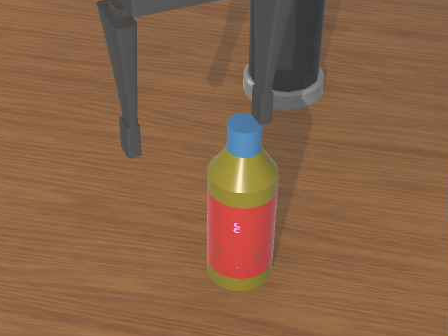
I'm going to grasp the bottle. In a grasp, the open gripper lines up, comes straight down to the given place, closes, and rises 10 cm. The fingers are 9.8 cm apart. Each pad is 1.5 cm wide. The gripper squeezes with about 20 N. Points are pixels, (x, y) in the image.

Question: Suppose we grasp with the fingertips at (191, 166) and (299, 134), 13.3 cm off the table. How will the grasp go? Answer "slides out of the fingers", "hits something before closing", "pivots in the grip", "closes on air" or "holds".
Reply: holds
